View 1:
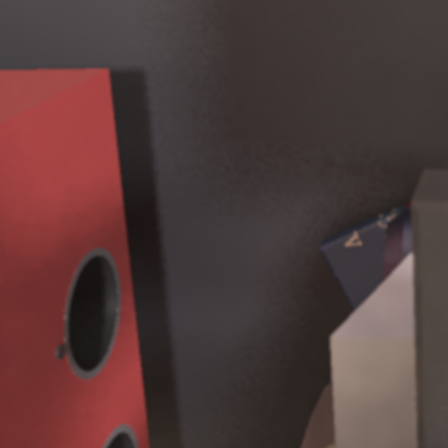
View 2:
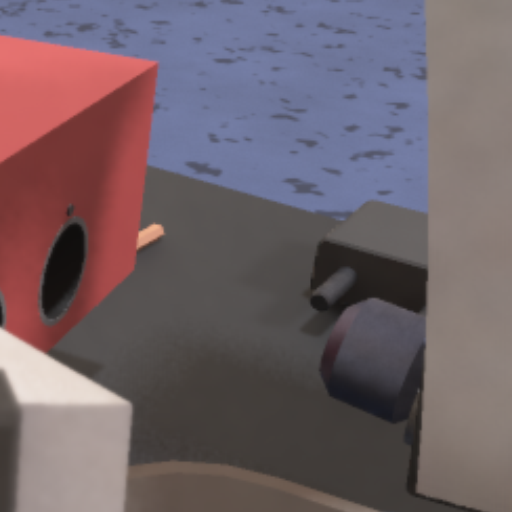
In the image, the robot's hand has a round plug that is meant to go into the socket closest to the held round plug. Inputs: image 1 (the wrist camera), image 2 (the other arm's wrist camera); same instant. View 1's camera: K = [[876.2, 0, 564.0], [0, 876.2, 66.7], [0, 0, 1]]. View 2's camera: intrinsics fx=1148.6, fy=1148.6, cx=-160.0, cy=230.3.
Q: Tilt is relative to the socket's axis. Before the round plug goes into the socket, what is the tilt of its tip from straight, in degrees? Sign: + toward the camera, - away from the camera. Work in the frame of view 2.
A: -4°

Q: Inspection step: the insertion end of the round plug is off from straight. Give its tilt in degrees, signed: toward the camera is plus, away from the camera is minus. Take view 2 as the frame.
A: -4°

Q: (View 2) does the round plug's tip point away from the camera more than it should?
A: yes

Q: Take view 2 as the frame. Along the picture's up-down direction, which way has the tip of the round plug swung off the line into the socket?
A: Upward

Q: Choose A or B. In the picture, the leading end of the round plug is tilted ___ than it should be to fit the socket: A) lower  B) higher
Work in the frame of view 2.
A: B

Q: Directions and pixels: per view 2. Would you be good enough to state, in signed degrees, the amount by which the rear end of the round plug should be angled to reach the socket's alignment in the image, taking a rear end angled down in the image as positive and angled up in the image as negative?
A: -7°

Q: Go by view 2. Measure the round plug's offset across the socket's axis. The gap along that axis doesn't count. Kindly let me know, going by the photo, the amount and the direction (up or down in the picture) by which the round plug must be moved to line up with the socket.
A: Down, 1.0 mm

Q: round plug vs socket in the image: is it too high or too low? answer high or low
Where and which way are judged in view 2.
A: high

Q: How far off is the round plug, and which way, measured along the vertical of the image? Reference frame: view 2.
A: 1.0 mm toward the top

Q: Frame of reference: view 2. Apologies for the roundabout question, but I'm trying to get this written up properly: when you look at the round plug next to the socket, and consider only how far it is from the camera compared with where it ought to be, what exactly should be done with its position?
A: Move it closer to the camera

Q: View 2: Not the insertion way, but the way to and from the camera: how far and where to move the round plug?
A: 5.9 mm closer to the camera

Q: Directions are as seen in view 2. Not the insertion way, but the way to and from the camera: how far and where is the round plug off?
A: 5.9 mm too far from the camera
